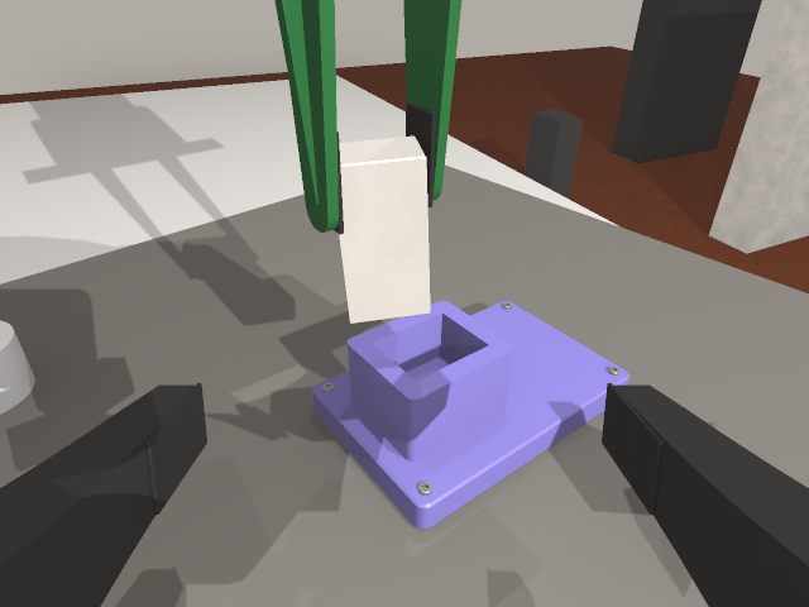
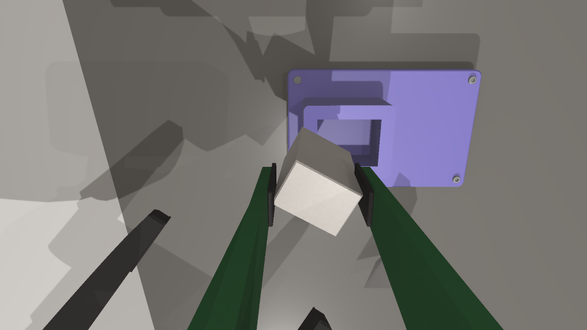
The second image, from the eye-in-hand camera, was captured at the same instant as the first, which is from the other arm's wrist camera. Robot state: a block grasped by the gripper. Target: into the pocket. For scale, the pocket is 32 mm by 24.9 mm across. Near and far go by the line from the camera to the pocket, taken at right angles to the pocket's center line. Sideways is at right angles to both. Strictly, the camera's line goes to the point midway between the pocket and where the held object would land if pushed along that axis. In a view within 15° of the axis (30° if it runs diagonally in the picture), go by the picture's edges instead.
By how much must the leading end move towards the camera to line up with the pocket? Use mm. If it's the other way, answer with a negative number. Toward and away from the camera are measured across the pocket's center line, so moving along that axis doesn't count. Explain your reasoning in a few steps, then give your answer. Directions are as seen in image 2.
Image 2: leading end at [316, 155], pocket at [348, 143]
Image 1: leading end at [387, 303], pocket at [430, 344]
Let g be the gap along the axis, d the offset away from image 2's camera, and s the offset to the right in image 2
s ≈ -15.9 mm
In image 2 it looks -2.1 mm out along the axis: 0.31 g + 0.94 d + 0.13 s = -2.1
In image 1 it looks 11.9 mm out along the axis: 0.8 g - 0.28 d + 0.53 s = 11.9
Solving: g = 22.8 mm, d = -7.5 mm
Answer: -7.5

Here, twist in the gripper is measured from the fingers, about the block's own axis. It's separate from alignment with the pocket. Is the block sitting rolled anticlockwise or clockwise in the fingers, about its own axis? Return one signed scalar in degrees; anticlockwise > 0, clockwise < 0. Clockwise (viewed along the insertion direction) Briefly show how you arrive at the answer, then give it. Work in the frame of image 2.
Across its leading end, its midline runs from [294, 143] to [339, 167]
Square in the fingers, that would run from [291, 154] to [342, 155]
So it's rolled about 28° clockwise
Answer: -28

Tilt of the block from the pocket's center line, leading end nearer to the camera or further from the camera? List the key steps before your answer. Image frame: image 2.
Leading end at [316, 155]
30 mm back along its center line: [316, 178]
If it were straight, that would be at [321, 179]
The difference has a component of 2.4 px nearer to the camera
At about 2.52 px/mm, that's 2.4 / 2.52 = 1.0 mm
Its back end leans asin(1.0 / 30) = 2° that way, so its leading end points further from the camera
Answer: further

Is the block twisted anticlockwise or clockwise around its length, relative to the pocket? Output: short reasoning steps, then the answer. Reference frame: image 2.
Across its leading end, its midline runs from [294, 143] to [339, 167]
Matched to the pocket, that would run from [291, 154] to [342, 155]
So it's rolled about 28° clockwise
Answer: clockwise

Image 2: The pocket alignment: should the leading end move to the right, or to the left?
right

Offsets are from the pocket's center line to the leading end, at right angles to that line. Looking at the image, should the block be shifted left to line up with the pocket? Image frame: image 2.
No
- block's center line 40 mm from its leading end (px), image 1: [377, 181]
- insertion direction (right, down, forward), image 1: [-0.01, 0.84, 0.54]
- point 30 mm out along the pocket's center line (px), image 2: [358, 162]
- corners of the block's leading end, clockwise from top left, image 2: [302, 127], [348, 152], [330, 181], [285, 157]
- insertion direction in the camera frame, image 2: [0.00, -0.33, 0.94]
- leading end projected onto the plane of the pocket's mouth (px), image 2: [313, 141]
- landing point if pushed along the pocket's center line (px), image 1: [387, 361]

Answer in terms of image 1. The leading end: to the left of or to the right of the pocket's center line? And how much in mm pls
left, 14.4 mm

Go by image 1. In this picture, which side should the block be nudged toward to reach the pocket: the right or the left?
It should be nudged toward the right.
